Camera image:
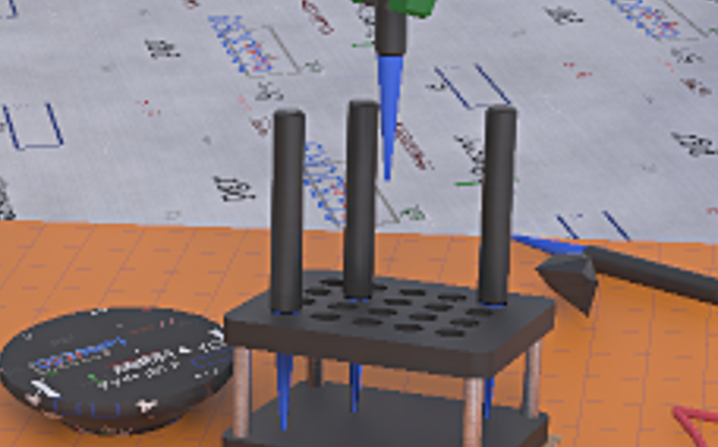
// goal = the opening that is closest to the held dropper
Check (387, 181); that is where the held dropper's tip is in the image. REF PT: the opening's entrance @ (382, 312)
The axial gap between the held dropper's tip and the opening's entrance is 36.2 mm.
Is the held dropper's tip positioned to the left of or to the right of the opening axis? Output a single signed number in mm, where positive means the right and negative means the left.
0.1

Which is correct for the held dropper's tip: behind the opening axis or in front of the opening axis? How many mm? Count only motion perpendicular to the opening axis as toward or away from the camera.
Can't tell exactly from this view: somewhere between 4.0 mm in front and 11.0 mm behind. A closer look or another angle would help.
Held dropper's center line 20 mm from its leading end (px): (389, 106)
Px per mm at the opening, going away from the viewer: 0.9
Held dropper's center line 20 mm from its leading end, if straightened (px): (389, 106)
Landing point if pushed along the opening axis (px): (382, 311)
